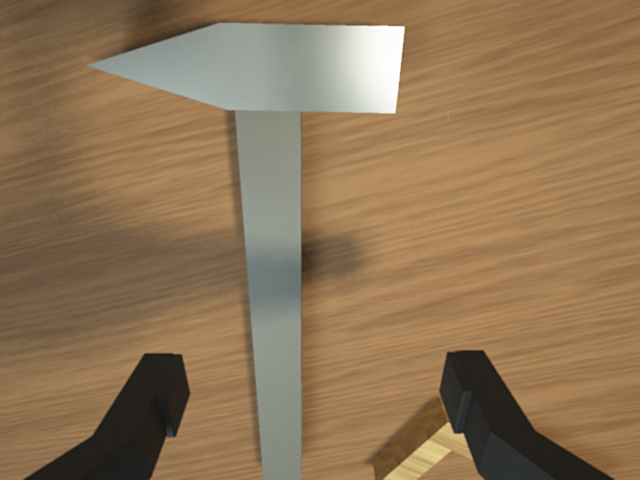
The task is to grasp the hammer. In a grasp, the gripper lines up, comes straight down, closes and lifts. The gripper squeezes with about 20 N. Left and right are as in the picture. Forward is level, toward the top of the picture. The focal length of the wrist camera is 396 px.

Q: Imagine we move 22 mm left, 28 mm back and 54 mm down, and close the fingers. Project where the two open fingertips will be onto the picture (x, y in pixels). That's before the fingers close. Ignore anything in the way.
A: [180, 324] and [345, 323]

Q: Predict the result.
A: The fingers miss it, and close on air.
